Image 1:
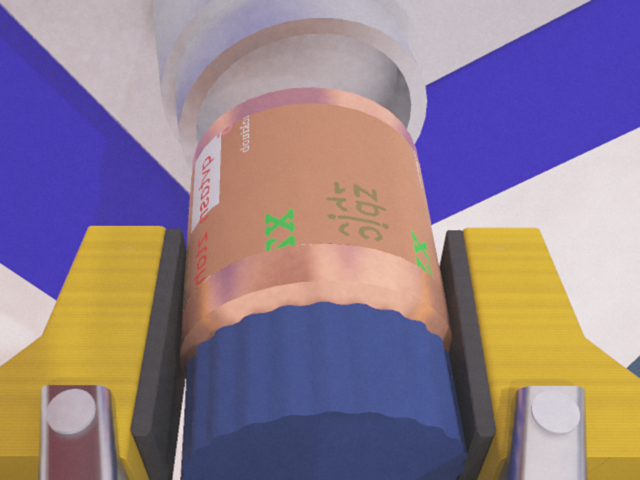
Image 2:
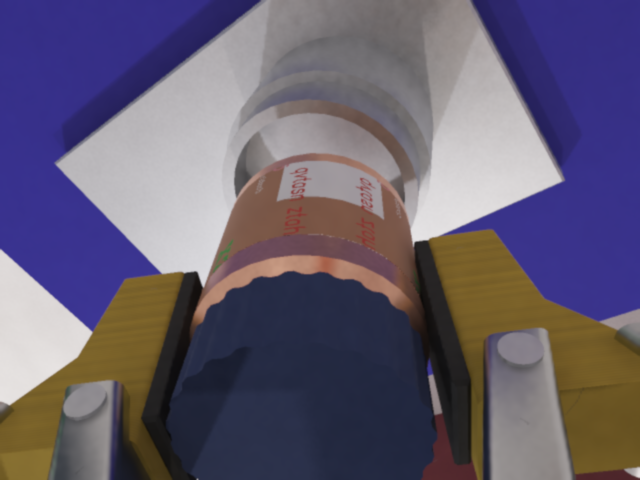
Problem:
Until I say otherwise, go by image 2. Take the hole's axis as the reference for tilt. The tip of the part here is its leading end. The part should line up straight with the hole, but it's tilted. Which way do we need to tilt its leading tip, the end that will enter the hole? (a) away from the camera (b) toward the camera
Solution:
b
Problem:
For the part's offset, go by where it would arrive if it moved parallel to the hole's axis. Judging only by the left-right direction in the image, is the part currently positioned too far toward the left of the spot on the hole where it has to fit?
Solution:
No
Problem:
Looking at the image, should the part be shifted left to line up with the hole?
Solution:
Yes
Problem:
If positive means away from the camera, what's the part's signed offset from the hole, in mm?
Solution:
+0.7 mm
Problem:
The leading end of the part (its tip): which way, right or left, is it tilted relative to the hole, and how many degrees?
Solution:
Left, 6.5°
